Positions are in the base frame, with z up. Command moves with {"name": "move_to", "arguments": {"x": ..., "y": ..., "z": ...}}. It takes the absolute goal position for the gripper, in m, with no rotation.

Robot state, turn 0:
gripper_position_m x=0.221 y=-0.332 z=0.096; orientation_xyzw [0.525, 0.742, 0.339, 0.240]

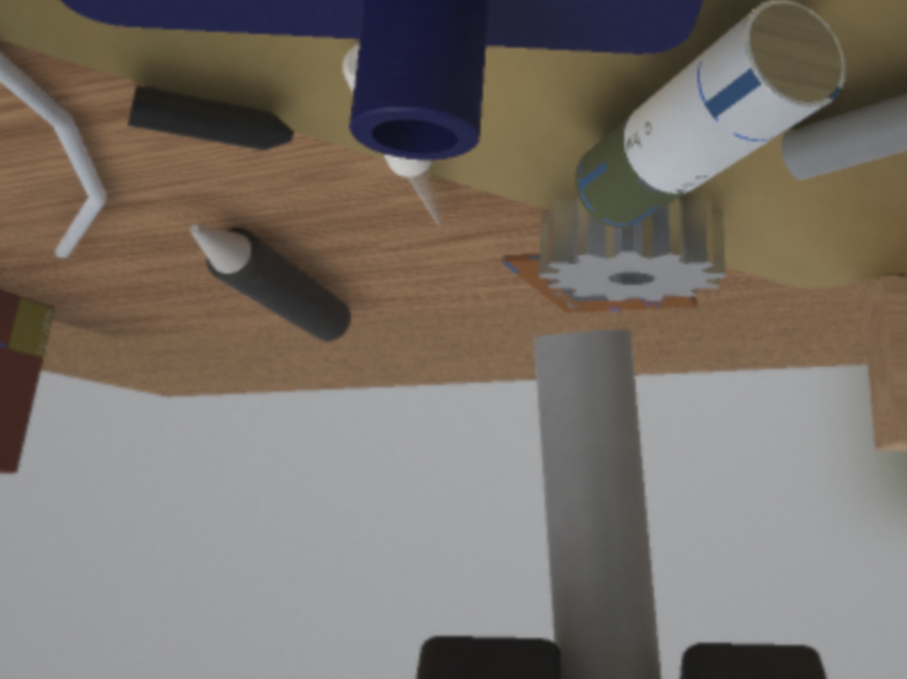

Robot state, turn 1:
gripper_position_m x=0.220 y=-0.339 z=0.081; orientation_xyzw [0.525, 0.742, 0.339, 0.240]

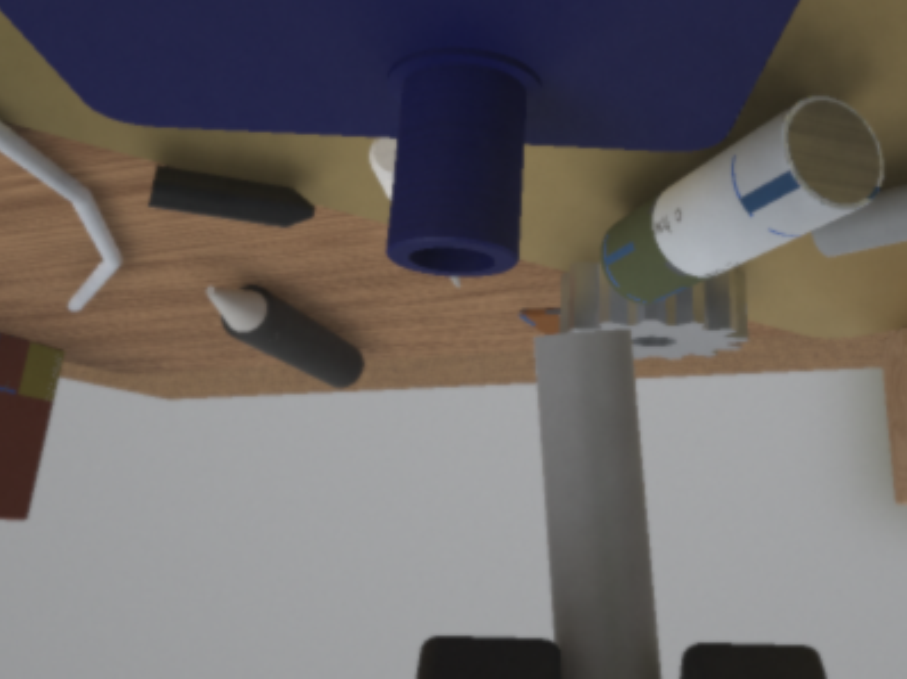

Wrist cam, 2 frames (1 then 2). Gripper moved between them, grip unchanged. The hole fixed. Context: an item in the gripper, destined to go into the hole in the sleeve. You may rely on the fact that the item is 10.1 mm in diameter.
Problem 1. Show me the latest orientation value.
[0.525, 0.742, 0.339, 0.240]
